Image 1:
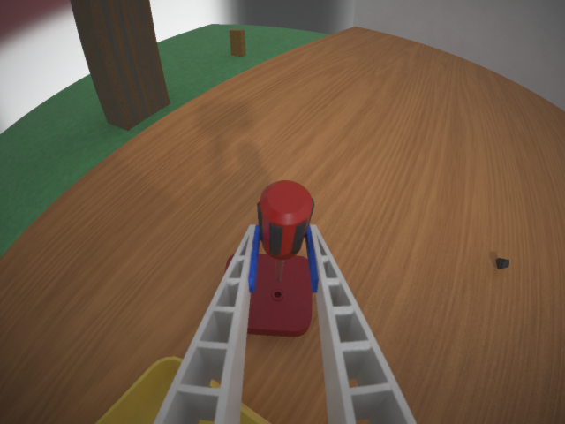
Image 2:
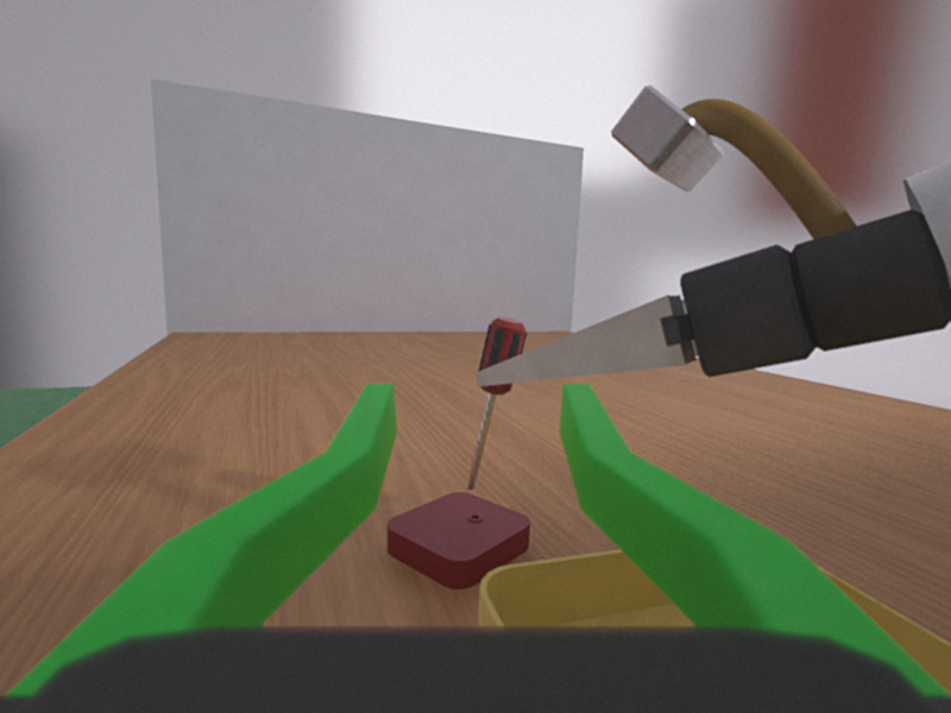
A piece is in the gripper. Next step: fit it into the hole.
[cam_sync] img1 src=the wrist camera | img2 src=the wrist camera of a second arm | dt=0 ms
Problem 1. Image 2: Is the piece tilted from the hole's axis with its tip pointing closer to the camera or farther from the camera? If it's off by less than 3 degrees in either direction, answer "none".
Farther
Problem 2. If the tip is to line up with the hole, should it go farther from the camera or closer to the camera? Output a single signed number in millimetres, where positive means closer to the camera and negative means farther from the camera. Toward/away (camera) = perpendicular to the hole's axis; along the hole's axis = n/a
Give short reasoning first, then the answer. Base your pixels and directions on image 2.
Image 2: tip at (470, 488), hole at (475, 517)
Image 1: tip at (278, 278), hole at (277, 294)
Let g be the gap along the axis, d the offset away from image 2's camera, and s the offset to the right in image 2
s ≈ -3.9 mm
In image 2 it looks 16.7 mm out along the axis: 0.9 g + 0.44 d = 16.7
In image 1 it looks 0.6 mm across the axis (right is positive): 0.82 d + 0.57 s = 0.6
Solving: g = 16.9 mm, d = 3.4 mm
=> 3.4
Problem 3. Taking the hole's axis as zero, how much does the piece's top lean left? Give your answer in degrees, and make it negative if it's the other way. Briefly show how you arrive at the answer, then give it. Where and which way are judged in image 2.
Tip at (470, 488)
50 mm back along its center line: (487, 413)
If it were straight, that would be at (473, 410)
The difference has a component of 14.7 px right
At about 1.67 px/mm, that's 14.7 / 1.67 = 8.8 mm
Its top leans asin(8.8 / 50) = 10° that way, so its tip points left
=> -10
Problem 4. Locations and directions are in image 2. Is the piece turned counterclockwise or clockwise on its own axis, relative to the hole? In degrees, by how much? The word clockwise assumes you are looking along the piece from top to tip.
Hard to tell from this view: probably between 16 degrees clockwise and 21 degrees counterclockwise. I'd look again from closer, or from another side.
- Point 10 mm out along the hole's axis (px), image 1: (277, 289)
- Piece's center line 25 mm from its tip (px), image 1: (279, 267)
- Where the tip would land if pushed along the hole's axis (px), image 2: (469, 514)
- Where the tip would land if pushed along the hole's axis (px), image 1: (278, 288)
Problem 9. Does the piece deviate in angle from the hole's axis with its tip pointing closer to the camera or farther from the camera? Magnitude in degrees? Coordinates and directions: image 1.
11 degrees farther
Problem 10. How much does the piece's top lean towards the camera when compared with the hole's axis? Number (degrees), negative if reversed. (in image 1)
11
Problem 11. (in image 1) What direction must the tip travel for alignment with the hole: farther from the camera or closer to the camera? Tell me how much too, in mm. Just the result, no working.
5.1 mm closer
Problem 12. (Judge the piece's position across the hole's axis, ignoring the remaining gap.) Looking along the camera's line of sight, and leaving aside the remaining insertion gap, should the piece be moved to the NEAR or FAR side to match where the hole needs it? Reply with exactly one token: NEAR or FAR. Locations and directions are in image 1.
NEAR
